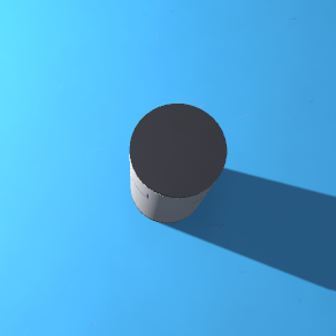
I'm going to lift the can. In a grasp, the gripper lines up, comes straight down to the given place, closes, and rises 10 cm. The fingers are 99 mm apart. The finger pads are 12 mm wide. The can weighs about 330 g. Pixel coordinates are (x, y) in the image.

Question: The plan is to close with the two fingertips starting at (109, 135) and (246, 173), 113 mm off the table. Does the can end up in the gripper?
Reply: Yes
